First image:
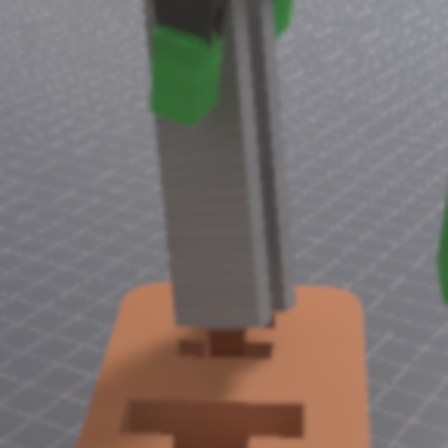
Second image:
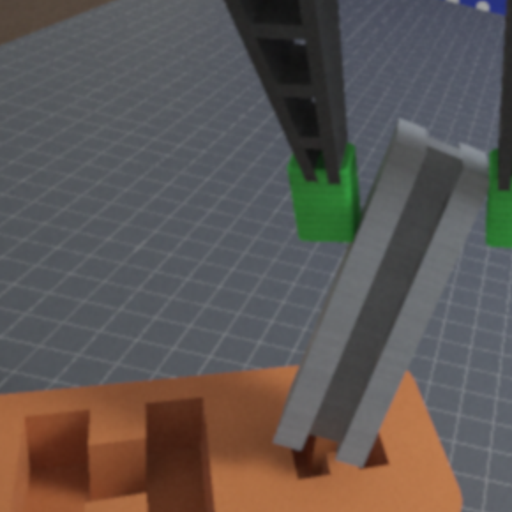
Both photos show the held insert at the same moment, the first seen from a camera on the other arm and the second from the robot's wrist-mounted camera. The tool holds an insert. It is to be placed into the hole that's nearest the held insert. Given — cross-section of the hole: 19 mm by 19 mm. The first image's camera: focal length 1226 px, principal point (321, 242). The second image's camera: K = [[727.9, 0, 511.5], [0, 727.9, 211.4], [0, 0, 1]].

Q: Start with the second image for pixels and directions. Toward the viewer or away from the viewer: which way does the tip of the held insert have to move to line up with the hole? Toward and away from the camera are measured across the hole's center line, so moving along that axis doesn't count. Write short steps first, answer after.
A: The second image: tip at (324, 427), hole at (335, 436)
The first image: tip at (237, 315), hole at (226, 333)
Let g be the gap along the axis, d the offset away from the second image's camera, and s the offset to the right in the second image
s ≈ -2.6 mm
In the second image it looks 1.6 mm out along the axis: 0.68 g + 0.74 d + 0.01 s = 1.6
In the first image it looks 2.1 mm across the axis (right is positive): -0.92 d + 0.4 s = 2.1
Solving: g = 6.1 mm, d = -3.4 mm
Answer: Away
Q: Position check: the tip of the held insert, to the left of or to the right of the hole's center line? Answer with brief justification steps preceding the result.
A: Tip at (324, 427), hole at (335, 436)
Gap along the axis ≈ 6.1 mm
Pushed straight in, it lands at (320, 447)
Its miss has a component of 12.7 px to the left
Scale that way ≈ 4.82 px/mm
Offset = 12.7 / 4.82 = 2.6 mm
Answer: Left
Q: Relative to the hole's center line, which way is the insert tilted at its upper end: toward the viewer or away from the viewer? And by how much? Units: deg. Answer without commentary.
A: Away, 10°
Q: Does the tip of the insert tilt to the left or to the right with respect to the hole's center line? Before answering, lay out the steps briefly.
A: Tip at (324, 427)
50 mm back along its center line: (415, 215)
If it were straight, that would be at (358, 222)
The difference has a component of 55.4 px to the right
At about 5.62 px/mm, that's 55.4 / 5.62 = 9.9 mm
Its upper end leans asin(9.9 / 50) = 11° that way, so its tip points to the left
Answer: Left
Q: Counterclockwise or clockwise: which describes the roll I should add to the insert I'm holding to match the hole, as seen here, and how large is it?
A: Counterclockwise, 21°.
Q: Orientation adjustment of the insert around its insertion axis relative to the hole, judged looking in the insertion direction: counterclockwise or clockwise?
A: counterclockwise
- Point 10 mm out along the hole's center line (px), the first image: (226, 289)
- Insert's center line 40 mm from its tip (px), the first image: (218, 110)
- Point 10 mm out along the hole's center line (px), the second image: (341, 403)
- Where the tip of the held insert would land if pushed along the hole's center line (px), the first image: (237, 342)
